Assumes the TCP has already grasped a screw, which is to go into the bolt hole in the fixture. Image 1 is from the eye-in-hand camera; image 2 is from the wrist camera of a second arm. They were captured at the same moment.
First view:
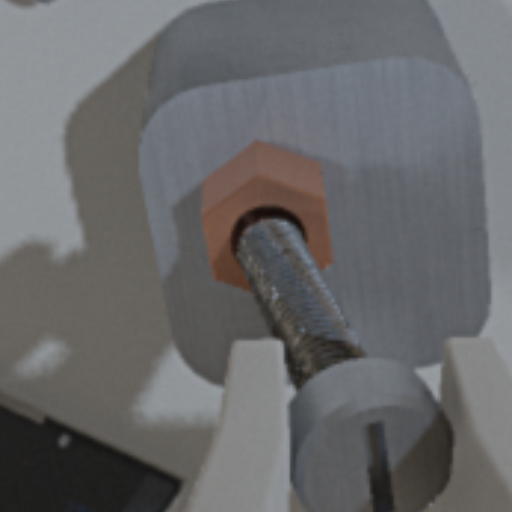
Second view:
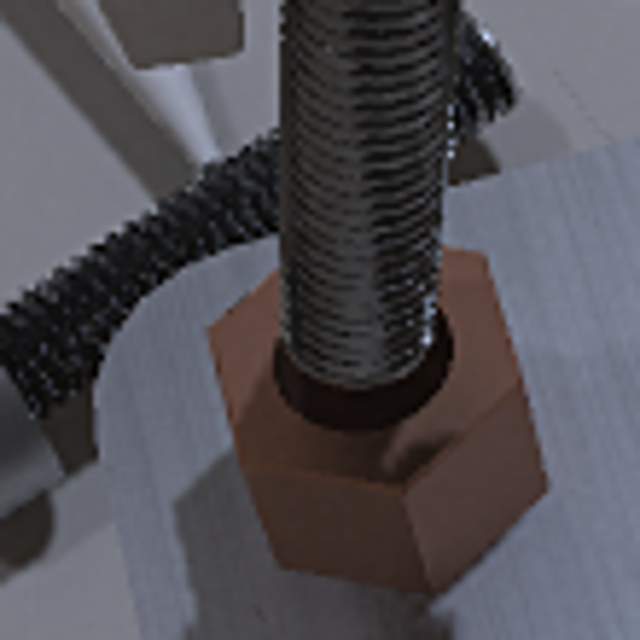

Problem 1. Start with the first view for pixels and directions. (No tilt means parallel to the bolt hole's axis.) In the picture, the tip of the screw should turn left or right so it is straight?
right
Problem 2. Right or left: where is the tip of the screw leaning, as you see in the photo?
left
